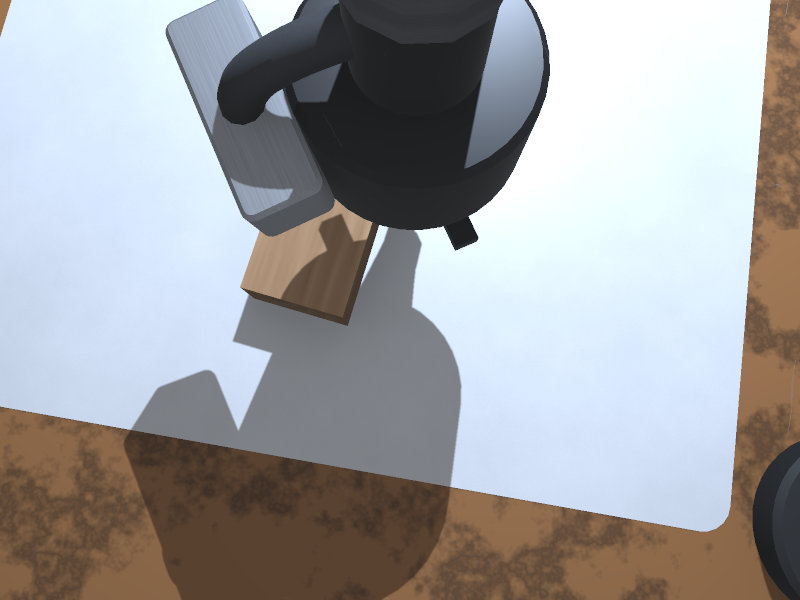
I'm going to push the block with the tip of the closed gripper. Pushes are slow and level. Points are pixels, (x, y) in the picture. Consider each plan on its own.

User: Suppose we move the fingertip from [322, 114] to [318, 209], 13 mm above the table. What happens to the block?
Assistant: It slides along with almost no turn.

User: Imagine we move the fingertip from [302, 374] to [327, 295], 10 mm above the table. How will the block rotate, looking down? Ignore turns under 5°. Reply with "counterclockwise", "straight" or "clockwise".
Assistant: counterclockwise

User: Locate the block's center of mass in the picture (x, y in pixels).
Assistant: [314, 250]

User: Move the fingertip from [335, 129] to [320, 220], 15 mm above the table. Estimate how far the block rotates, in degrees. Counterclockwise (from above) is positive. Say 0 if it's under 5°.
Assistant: 0

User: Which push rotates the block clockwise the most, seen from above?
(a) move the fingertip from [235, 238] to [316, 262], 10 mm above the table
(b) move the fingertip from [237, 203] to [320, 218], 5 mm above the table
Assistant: (b)

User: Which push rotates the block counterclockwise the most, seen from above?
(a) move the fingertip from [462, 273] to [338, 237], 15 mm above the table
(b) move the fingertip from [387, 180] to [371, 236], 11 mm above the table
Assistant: (a)

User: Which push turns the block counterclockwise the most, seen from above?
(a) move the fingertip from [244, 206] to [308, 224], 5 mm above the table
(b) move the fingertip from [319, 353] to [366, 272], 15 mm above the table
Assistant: (b)
